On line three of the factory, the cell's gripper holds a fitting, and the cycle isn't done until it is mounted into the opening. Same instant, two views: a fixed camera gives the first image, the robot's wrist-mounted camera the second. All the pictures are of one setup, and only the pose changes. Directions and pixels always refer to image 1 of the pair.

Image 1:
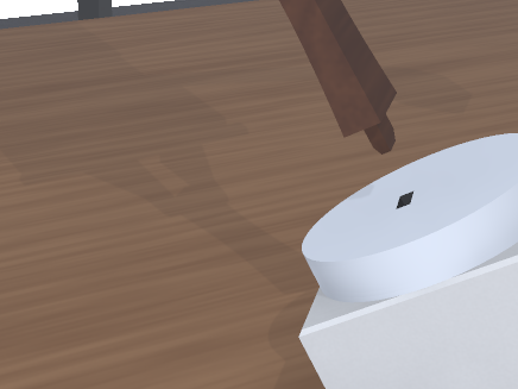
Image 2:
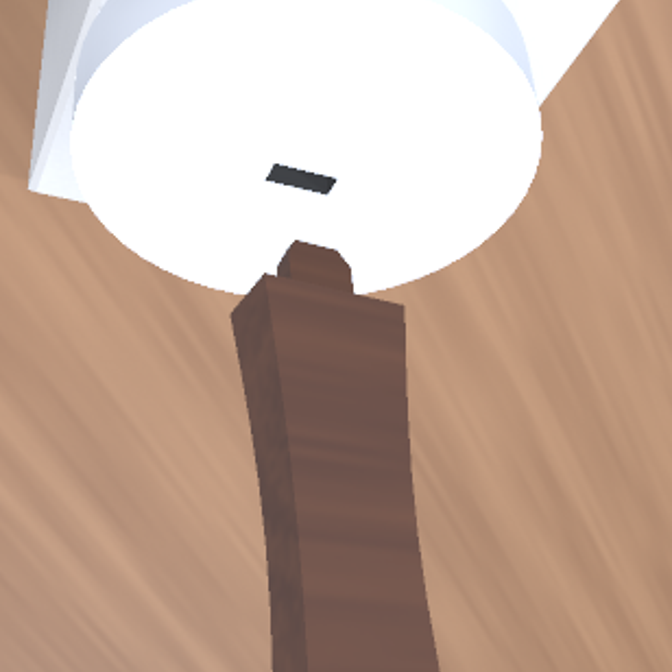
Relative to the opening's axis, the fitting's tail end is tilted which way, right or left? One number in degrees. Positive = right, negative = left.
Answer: -2

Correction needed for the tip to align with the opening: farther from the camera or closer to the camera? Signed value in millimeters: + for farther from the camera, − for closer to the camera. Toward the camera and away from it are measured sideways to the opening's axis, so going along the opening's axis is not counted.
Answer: 0.5

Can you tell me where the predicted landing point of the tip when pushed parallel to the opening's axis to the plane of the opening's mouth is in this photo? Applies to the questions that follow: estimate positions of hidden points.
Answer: (412, 197)

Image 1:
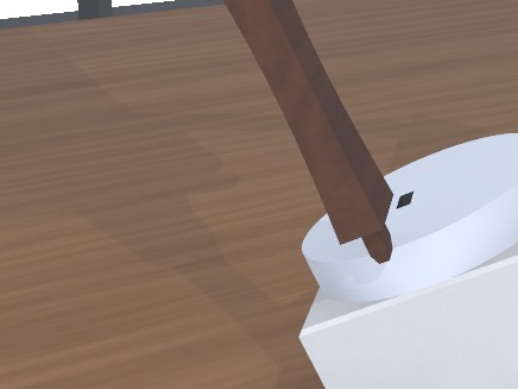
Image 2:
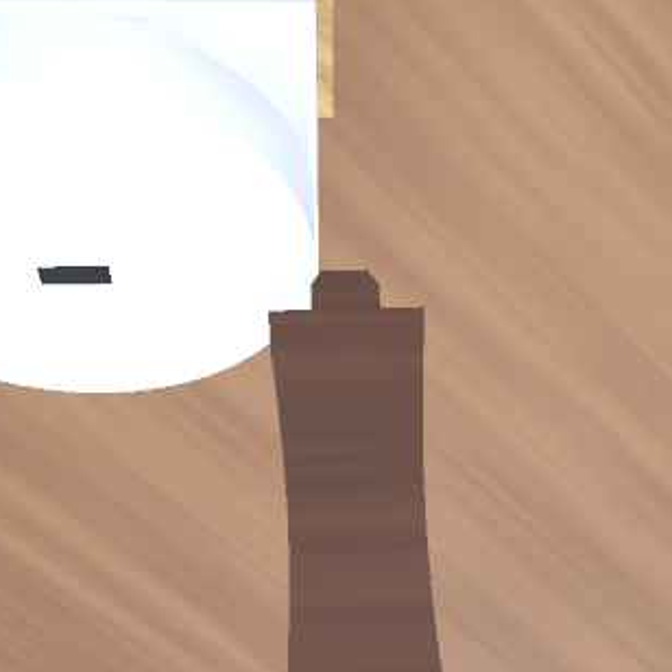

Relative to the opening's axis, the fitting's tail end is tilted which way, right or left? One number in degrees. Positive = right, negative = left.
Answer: 0

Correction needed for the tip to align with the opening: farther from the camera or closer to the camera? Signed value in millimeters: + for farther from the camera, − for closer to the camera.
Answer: 31.8

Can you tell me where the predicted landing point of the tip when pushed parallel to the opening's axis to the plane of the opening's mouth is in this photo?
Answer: (386, 257)

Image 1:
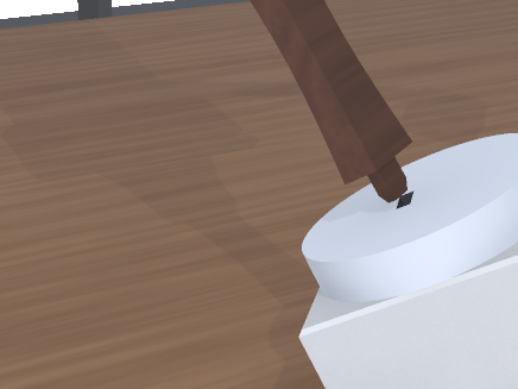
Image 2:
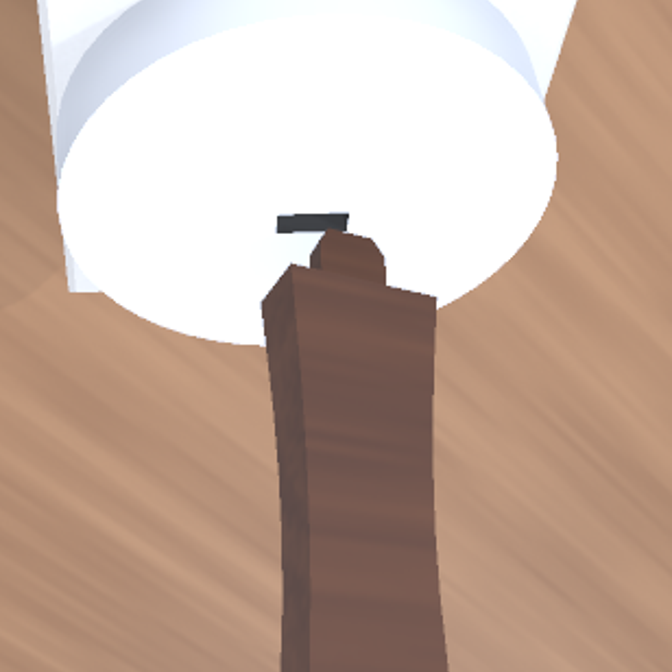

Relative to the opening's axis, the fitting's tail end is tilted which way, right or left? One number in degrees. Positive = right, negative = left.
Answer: -3

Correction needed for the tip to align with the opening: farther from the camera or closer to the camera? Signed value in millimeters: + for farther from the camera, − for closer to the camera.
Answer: 3.7

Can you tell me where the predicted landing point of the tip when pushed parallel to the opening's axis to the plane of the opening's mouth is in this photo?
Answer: (402, 206)

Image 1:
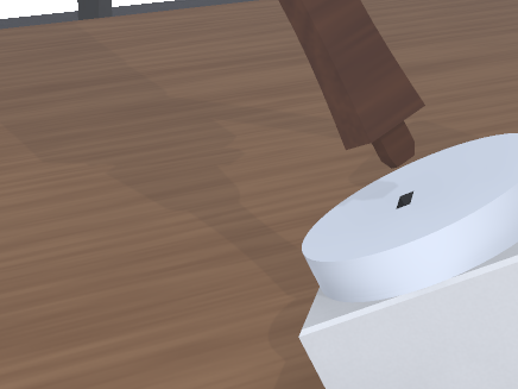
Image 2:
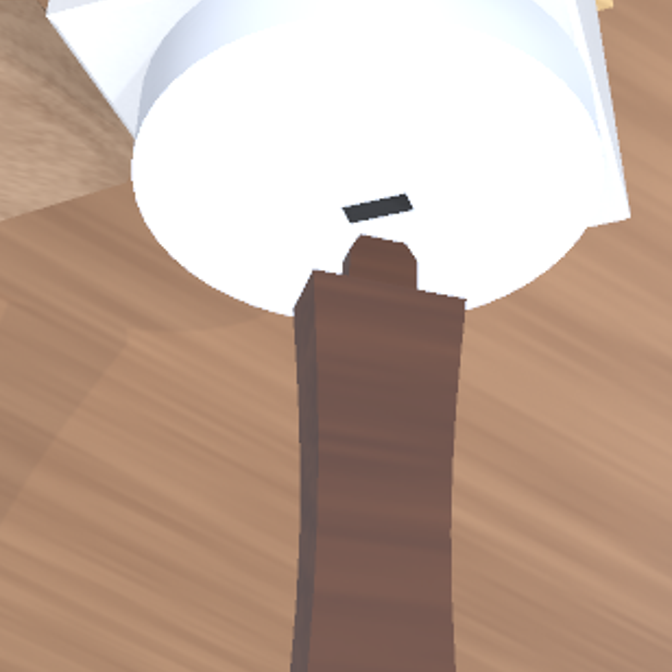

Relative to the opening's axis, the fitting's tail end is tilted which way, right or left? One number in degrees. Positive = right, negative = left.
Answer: -1

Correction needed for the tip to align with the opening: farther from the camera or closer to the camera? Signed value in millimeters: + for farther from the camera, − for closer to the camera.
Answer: 2.3

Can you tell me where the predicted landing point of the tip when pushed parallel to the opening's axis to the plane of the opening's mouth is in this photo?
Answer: (420, 196)
